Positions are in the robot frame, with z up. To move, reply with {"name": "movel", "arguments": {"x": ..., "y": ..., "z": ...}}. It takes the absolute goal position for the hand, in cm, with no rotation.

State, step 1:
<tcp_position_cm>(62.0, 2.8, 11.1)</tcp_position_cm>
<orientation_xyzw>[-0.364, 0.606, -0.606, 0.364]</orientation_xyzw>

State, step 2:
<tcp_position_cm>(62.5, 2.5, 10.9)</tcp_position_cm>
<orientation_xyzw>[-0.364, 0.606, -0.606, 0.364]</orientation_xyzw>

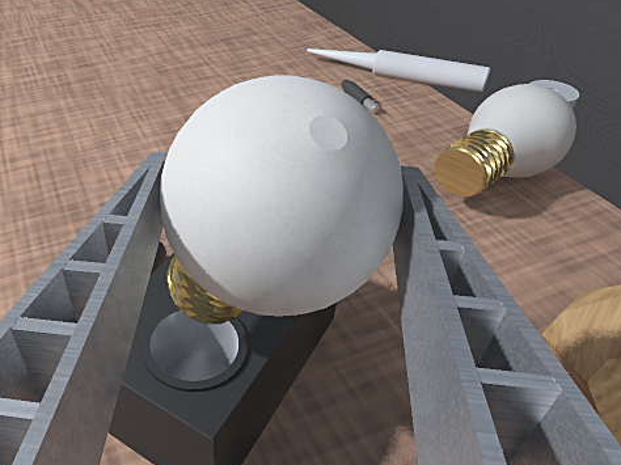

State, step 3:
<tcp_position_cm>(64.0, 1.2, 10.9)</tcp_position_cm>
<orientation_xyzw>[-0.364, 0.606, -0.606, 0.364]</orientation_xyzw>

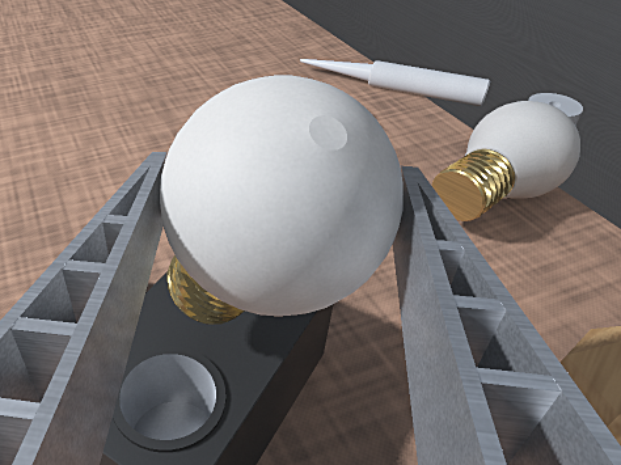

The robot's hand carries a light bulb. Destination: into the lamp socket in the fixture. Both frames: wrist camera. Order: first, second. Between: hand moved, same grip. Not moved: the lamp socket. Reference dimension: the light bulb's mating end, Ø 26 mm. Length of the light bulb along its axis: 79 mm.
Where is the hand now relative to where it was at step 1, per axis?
(2.0, -1.6, -0.2)

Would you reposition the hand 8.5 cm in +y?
{"name": "movel", "arguments": {"x": 64.0, "y": 9.7, "z": 10.9}}

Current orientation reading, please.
[-0.364, 0.606, -0.606, 0.364]
